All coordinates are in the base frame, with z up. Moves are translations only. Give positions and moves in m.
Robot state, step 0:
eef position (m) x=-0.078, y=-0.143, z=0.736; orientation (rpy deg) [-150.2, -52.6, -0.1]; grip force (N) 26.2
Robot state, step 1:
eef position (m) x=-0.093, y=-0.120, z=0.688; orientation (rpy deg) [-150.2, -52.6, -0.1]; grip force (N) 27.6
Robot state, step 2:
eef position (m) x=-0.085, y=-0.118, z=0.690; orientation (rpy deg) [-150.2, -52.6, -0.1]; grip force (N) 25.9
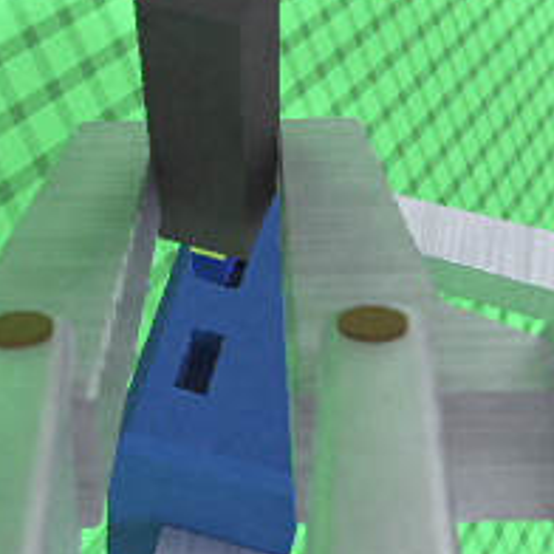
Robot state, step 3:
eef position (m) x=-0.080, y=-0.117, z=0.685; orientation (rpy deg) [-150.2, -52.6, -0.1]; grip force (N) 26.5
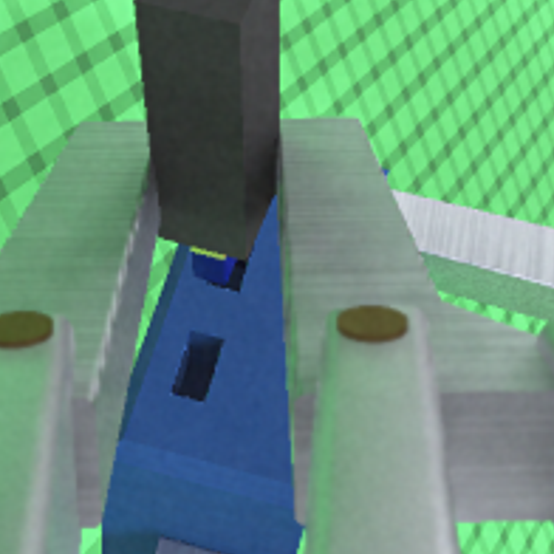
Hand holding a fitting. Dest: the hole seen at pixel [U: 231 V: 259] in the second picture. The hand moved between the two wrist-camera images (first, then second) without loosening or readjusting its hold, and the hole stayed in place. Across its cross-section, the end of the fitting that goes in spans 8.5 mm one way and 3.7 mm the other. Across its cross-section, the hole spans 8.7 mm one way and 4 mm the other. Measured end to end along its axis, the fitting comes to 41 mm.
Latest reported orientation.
[-150.2, -52.6, -0.1]

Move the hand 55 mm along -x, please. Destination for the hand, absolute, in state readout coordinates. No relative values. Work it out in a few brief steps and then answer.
Now at x=-0.080, y=-0.117, z=0.685
Move by x=-0.055, y=0.000, z=0.000
x: -0.080 - 0.055 = -0.135
y: -0.117 + 0.000 = -0.117
z: 0.685 + 0.000 = 0.685
Final answer: x=-0.135, y=-0.117, z=0.685
